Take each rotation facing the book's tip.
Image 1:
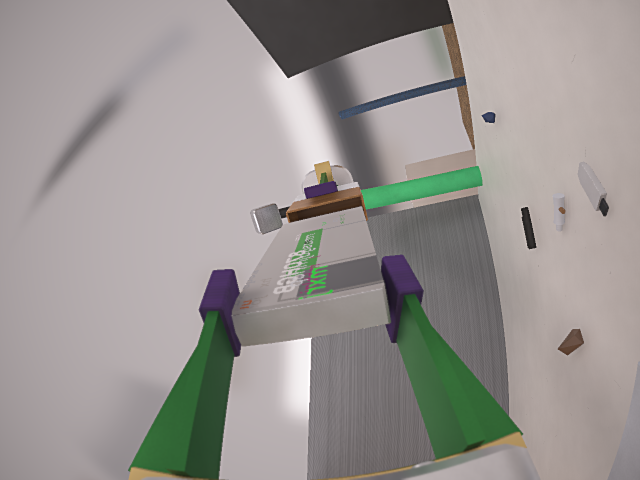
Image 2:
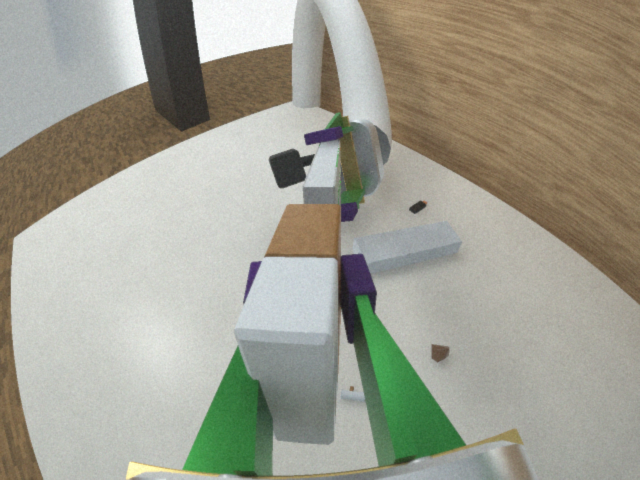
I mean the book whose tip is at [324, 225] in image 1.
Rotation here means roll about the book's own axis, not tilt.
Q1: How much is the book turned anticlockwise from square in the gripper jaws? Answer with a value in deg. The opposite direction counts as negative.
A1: -11
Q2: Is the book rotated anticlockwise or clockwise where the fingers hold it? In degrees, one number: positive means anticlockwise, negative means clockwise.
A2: -11
